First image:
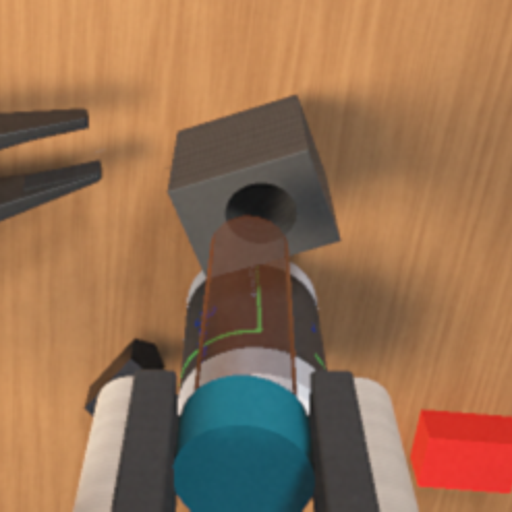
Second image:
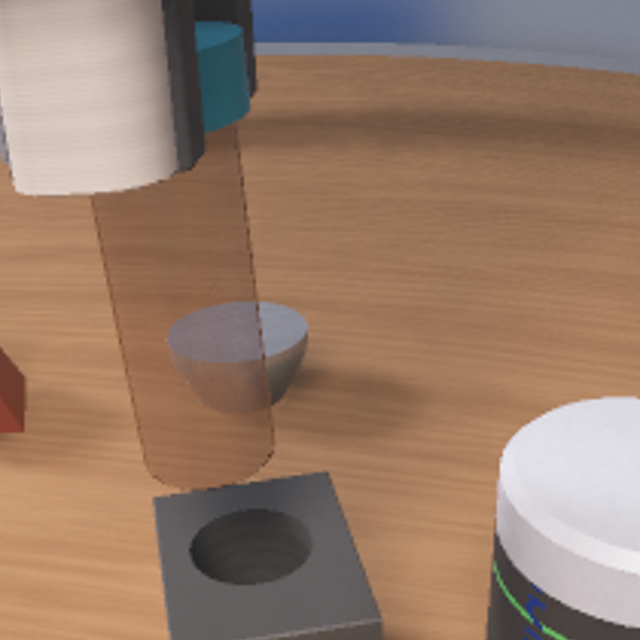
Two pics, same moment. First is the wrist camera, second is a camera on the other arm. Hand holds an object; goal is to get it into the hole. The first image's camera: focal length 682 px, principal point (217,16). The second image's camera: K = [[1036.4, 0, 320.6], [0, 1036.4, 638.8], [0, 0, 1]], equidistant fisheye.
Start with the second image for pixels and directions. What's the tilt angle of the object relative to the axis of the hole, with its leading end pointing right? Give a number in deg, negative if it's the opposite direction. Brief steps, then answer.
Leading end at (210,454)
30 mm back along its center line: (180,276)
If it were straight, that would be at (189,272)
The difference has a component of 8.4 px left
At about 7.35 px/mm, that's 8.4 / 7.35 = 1.1 mm
Its rear end leans asin(1.1 / 30) = 2° that way, so its leading end points right
Answer: 2
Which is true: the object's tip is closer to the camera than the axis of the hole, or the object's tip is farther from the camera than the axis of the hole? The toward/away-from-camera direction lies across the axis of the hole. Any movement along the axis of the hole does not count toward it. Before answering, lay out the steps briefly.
The second image: leading end at (210,454), hole at (251,545)
The first image: leading end at (249,247), hole at (260,213)
Let g be the gap along the axis, d the offset away from the second image's camera, and s the offset to the right in the second image
s ≈ -4.8 mm
In the second image it looks 14.4 mm out along the axis: 0.79 g + 0.61 d + 0.01 s = 14.4
In the first image it looks -3.4 mm across the axis (right is positive): 0.98 d + 0.22 s = -3.4
Solving: g = 20.1 mm, d = -2.4 mm
Answer: closer
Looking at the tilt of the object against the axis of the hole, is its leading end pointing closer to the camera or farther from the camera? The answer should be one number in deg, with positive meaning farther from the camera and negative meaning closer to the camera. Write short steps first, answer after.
If it were straight, the object would be seen about 58° from end-on
It's seen about 56° from end-on
Its rear end leans 58 - 56 = 2° closer to the camera, so its leading end points farther from the camera
Answer: 2
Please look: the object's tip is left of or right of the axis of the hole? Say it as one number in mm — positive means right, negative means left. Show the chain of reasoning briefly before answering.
Leading end at (210,454), hole at (251,545)
Gap along the axis ≈ 20.0 mm
Pushed straight in, it lands at (223,557)
Its miss has a component of 29.0 px left
Scale that way ≈ 6.08 px/mm
Offset = 29.0 / 6.08 = 4.8 mm
Answer: -4.8
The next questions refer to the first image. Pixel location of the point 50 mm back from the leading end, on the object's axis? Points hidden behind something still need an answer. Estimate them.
(244,413)
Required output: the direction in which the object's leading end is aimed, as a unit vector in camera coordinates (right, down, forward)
[0.06, -0.30, 0.95]
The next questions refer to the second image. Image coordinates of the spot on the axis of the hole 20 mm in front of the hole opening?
(240,442)
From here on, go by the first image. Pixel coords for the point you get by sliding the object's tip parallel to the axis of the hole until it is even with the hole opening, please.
(248,201)
